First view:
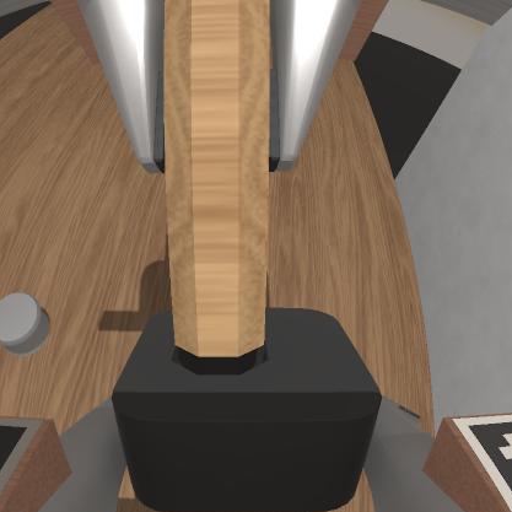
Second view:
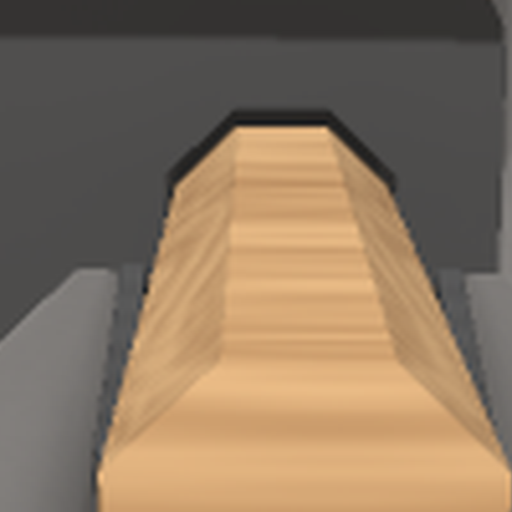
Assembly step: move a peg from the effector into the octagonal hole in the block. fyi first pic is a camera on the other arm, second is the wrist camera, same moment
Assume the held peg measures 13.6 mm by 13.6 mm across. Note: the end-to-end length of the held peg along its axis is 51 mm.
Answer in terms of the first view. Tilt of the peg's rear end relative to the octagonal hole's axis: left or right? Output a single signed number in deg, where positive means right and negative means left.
0
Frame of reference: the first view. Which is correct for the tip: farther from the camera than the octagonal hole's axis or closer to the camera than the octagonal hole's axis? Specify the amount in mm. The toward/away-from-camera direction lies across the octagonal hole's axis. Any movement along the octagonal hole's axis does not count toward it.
0.0 mm
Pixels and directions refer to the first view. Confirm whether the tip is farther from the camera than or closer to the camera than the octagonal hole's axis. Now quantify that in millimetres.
0.0 mm
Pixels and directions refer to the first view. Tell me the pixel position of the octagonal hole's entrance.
(220, 350)
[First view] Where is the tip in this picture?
(220, 336)
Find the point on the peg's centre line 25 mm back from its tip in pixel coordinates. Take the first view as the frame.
(217, 174)
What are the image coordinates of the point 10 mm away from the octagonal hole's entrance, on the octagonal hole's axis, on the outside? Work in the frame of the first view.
(219, 292)
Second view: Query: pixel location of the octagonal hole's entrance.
(280, 220)
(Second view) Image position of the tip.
(281, 228)
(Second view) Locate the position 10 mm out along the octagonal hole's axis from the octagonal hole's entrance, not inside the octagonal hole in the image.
(283, 255)
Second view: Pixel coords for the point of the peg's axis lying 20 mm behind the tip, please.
(287, 309)
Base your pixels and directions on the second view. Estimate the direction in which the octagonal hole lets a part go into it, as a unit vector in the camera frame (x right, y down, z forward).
[0.02, -0.18, 0.98]
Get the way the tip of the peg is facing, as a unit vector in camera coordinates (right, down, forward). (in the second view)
[0.02, -0.18, 0.98]
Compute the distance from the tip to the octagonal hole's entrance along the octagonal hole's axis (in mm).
2.5
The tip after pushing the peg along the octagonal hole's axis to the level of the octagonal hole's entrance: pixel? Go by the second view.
(280, 220)
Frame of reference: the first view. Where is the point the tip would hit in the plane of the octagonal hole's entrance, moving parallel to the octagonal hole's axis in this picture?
(220, 350)
